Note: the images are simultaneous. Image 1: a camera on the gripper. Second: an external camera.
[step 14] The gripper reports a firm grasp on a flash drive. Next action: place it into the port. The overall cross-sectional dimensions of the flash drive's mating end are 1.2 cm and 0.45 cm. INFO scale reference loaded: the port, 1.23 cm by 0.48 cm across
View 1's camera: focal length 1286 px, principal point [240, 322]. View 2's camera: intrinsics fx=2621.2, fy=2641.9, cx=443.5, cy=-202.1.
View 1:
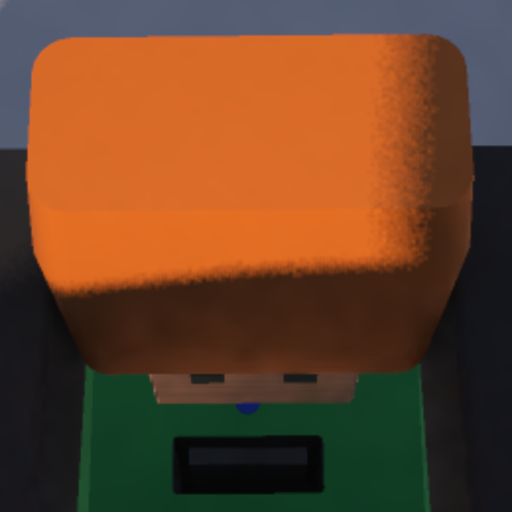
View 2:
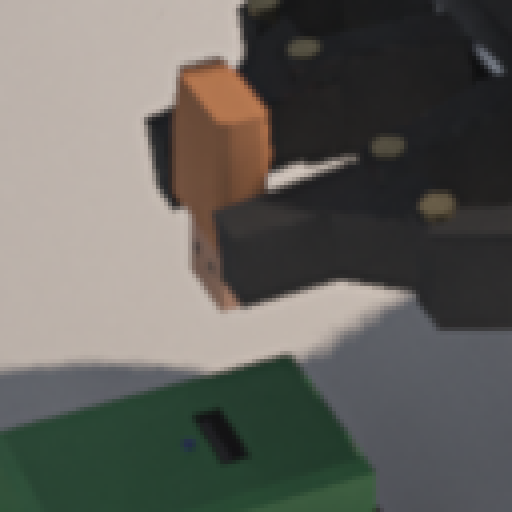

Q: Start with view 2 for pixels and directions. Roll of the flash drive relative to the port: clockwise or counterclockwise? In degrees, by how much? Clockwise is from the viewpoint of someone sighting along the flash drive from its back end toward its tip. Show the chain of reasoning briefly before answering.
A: Across its tip, its midline runs from [204, 290] to [233, 283]
Matched to the port, that would run from [204, 290] to [233, 283]
So it's rolled about 0°
Answer: 0°
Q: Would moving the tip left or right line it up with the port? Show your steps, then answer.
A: Tip at [218, 287], port at [221, 436]
Gap along the axis ≈ 26.2 mm
Pushed straight in, it lands at [216, 433]
Its miss has a component of 4.1 px left
Scale that way ≈ 6.8 px/mm
Offset = 4.1 / 6.8 = 0.6 mm
Answer: Right
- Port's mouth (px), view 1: [248, 464]
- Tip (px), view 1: [254, 368]
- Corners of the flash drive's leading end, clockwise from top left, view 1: [157, 334], [350, 333], [352, 403], [156, 404]
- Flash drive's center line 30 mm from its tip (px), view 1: [249, 155]
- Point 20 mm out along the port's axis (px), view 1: [244, 400]
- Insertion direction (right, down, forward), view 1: [0.02, 0.32, 0.95]
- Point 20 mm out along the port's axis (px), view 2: [222, 324]
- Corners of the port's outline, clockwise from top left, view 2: [190, 415], [219, 407], [252, 456], [222, 465]
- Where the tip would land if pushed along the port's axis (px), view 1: [256, 460]
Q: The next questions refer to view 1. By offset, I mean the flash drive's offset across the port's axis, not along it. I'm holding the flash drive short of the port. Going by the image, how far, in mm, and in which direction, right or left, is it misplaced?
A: 0.7 mm, right
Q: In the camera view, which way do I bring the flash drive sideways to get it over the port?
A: To the left
